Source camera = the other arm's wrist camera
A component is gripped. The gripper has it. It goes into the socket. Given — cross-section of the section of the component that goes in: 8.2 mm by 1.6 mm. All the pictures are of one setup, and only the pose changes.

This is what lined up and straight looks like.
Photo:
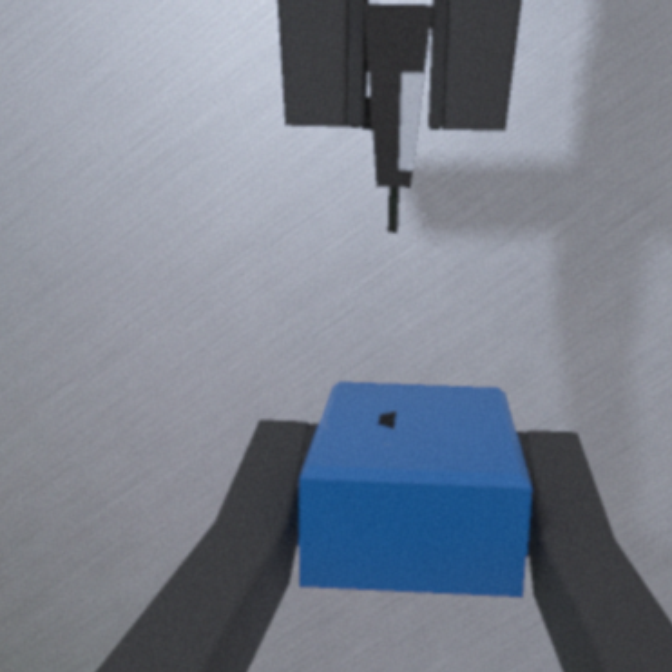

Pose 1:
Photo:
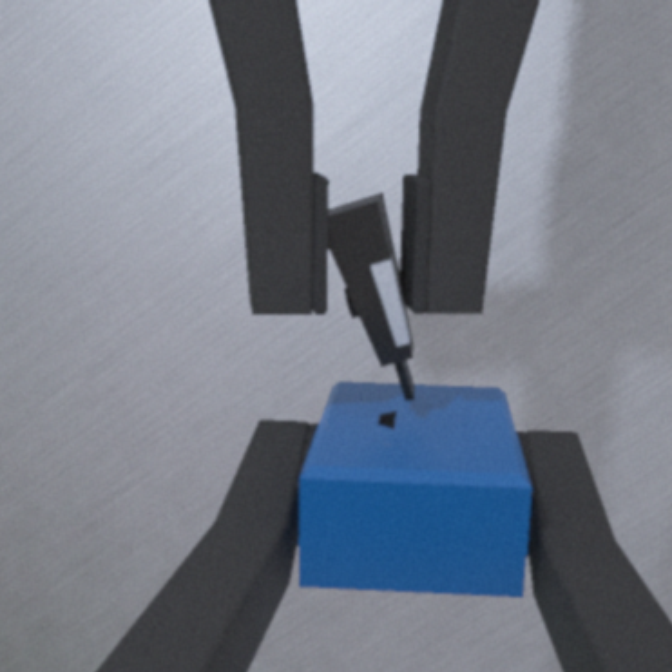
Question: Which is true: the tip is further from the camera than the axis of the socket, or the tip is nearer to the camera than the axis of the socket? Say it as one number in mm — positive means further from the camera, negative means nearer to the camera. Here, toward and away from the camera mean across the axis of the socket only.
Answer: 1

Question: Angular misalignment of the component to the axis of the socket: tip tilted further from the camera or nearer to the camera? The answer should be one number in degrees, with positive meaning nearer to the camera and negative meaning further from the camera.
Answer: 0.7
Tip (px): [410, 395]
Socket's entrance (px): [387, 419]
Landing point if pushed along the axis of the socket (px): [409, 417]
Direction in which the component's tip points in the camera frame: [0.30, 0.92, 0.25]
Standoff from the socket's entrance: 4 mm

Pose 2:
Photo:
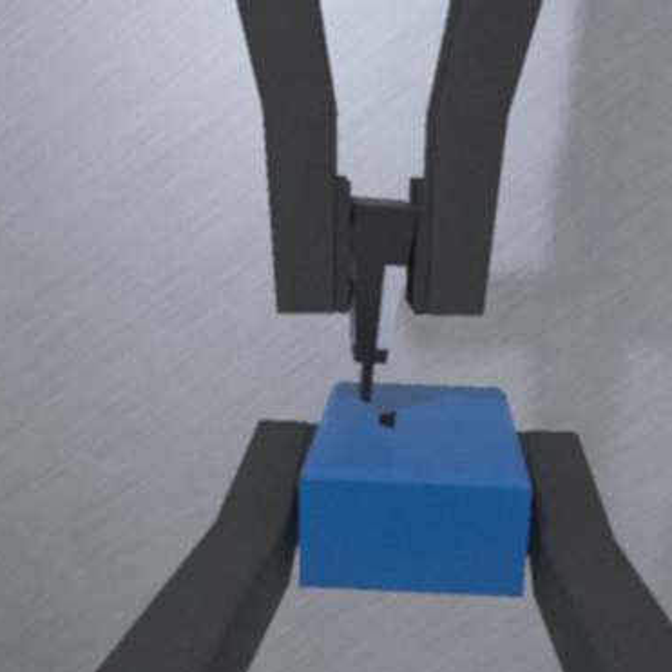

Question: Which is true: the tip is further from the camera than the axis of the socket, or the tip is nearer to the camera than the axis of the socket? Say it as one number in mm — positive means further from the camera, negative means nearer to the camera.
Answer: 4

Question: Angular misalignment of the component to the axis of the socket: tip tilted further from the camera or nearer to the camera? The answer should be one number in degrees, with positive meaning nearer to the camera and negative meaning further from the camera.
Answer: 1.0
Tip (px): [364, 397]
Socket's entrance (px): [387, 419]
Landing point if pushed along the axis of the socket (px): [363, 412]
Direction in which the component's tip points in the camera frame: [-0.09, 0.96, 0.27]
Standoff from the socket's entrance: 2 mm

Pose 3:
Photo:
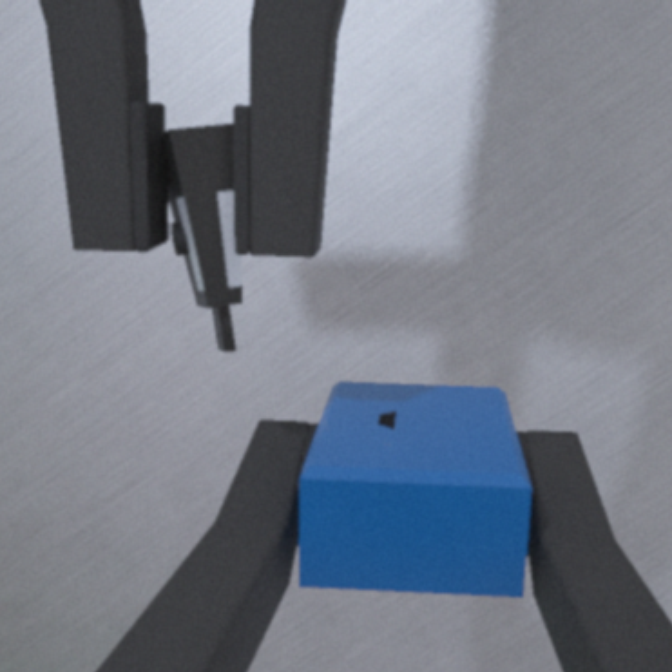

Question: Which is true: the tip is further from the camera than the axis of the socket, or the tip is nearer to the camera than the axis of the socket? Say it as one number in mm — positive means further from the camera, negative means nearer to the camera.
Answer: -7

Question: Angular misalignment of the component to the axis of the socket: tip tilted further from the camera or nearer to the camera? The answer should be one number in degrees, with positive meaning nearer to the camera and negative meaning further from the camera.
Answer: 6.1
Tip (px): [226, 350]
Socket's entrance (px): [387, 419]
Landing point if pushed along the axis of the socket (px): [227, 432]
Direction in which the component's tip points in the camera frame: [0.13, 0.97, 0.19]
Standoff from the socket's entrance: 12 mm

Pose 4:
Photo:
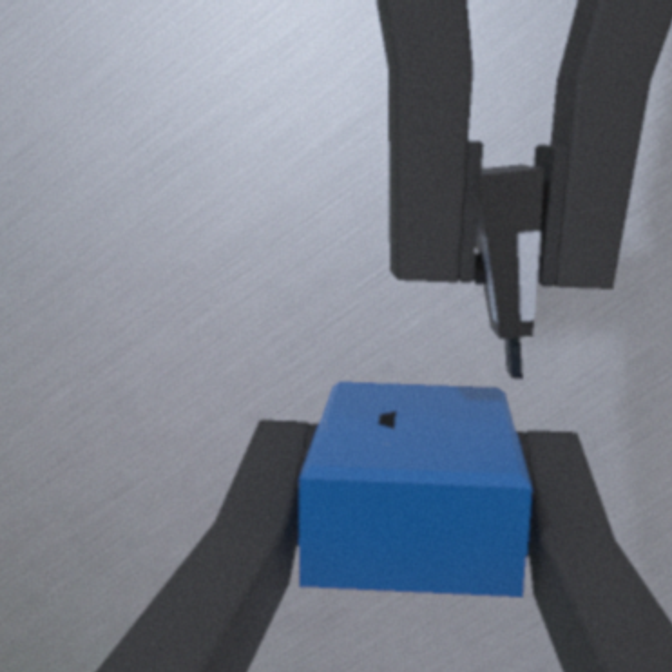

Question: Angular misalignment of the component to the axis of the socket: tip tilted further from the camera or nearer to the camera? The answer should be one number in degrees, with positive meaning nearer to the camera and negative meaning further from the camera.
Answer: 0.2
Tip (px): [513, 374]
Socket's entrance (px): [387, 419]
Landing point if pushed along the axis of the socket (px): [510, 425]
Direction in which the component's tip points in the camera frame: [0.10, 0.96, 0.27]
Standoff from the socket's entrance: 8 mm

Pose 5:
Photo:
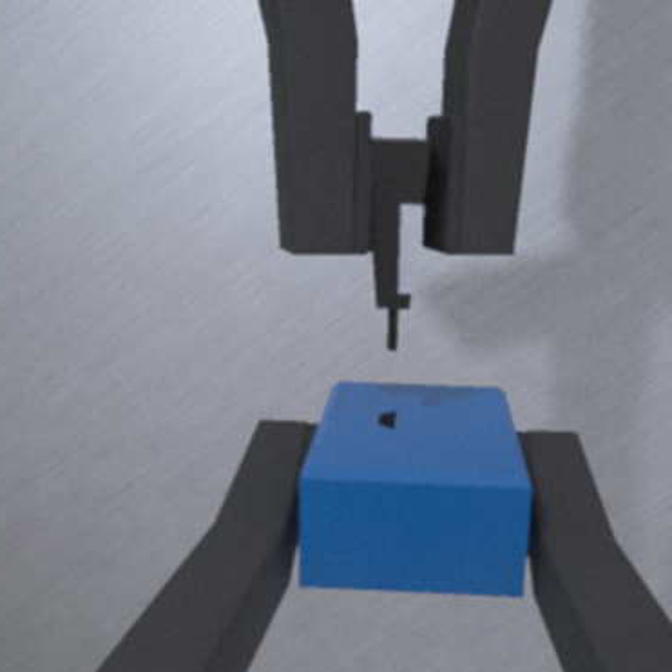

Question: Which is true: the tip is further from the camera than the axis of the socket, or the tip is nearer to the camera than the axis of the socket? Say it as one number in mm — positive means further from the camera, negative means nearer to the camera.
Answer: 0

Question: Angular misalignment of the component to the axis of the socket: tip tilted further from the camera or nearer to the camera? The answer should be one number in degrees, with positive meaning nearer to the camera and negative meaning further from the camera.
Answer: -0.1
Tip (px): [392, 346]
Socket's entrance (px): [387, 419]
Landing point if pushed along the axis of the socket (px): [390, 419]
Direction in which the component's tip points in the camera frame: [-0.02, 0.96, 0.29]
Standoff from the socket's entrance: 12 mm

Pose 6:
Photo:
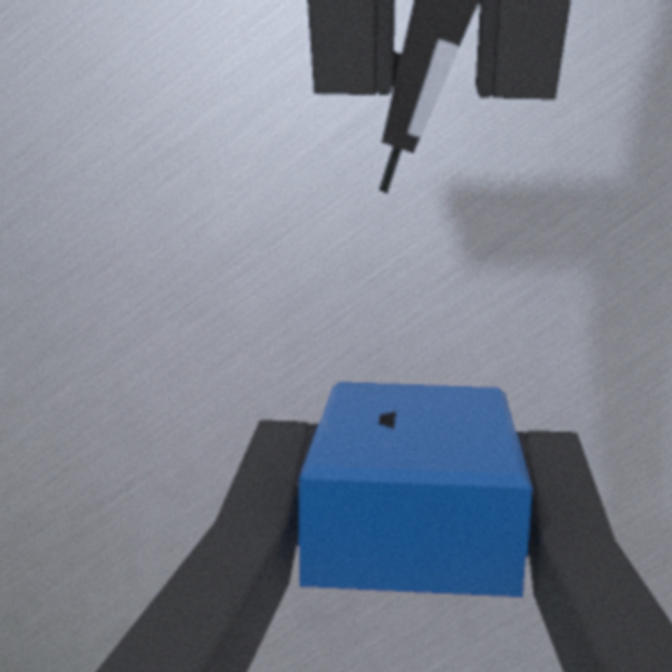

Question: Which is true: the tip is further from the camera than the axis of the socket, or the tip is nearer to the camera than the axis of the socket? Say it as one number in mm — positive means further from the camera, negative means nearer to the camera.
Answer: 1

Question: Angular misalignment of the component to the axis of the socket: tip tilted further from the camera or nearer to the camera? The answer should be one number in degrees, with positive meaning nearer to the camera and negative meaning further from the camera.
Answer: -1.8
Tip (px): [383, 190]
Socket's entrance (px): [387, 419]
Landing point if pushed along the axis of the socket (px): [376, 417]
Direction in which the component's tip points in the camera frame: [-0.31, 0.90, 0.31]
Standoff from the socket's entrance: 35 mm

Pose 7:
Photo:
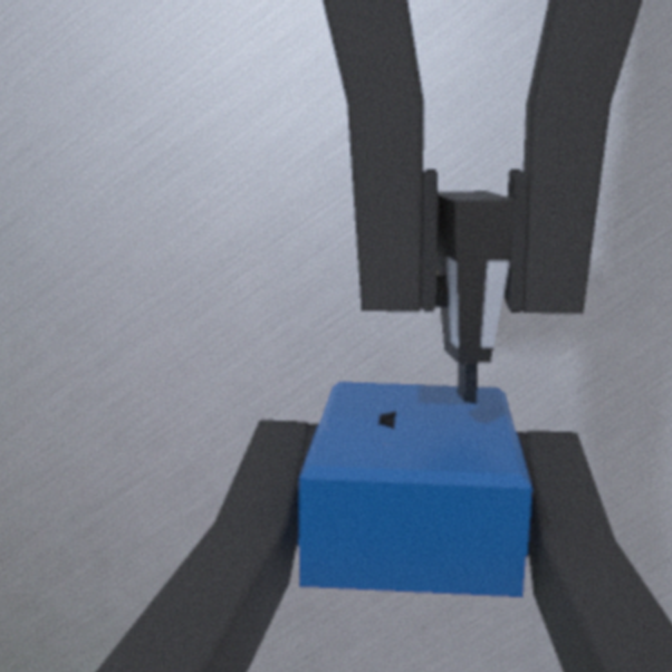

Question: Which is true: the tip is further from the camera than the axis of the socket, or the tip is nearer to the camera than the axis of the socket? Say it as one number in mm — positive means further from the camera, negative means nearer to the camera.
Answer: -1

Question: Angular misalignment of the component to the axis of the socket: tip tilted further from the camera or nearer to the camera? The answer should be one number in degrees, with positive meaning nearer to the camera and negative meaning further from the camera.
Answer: 0.0
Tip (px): [465, 398]
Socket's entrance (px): [387, 419]
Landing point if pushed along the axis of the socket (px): [464, 423]
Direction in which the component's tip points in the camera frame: [0.00, 0.96, 0.29]
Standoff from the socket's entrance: 4 mm
